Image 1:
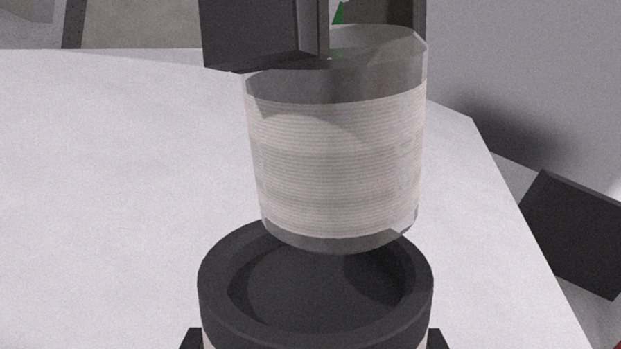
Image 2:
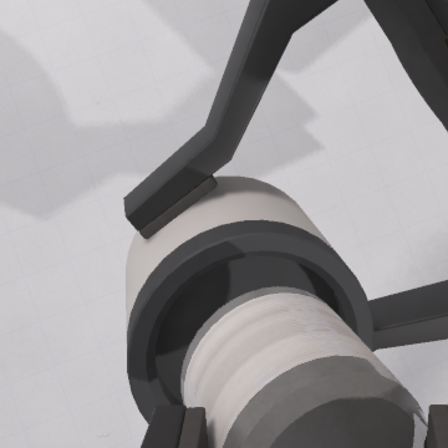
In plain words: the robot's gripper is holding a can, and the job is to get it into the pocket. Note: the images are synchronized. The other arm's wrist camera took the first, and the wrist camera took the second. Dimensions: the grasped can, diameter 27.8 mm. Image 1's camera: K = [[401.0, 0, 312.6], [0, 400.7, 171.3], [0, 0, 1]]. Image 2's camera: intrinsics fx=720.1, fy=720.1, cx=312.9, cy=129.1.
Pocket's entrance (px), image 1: [315, 262]
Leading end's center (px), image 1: [338, 213]
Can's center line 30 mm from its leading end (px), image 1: [331, 41]
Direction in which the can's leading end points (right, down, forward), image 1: [0.07, 0.89, 0.45]
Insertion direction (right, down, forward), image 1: [-0.01, 0.93, 0.36]
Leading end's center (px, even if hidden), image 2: [263, 362]
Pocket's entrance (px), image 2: [256, 352]
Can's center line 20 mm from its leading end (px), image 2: [307, 433]
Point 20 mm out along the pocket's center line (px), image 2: [279, 416]
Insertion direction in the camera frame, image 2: [-0.25, -0.19, 0.95]
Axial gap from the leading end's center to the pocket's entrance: 11.6 mm
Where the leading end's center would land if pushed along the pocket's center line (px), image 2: [251, 330]
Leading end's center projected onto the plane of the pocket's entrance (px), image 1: [337, 267]
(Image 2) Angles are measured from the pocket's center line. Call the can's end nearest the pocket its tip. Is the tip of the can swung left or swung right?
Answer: It's swung left.
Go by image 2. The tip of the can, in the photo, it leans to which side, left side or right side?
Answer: left
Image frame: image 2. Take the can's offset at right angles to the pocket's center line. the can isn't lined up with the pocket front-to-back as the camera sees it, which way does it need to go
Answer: back, away from the camera
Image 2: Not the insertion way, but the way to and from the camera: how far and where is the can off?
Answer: 4.5 mm too close to the camera
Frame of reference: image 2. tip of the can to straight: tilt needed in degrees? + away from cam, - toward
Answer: +2°
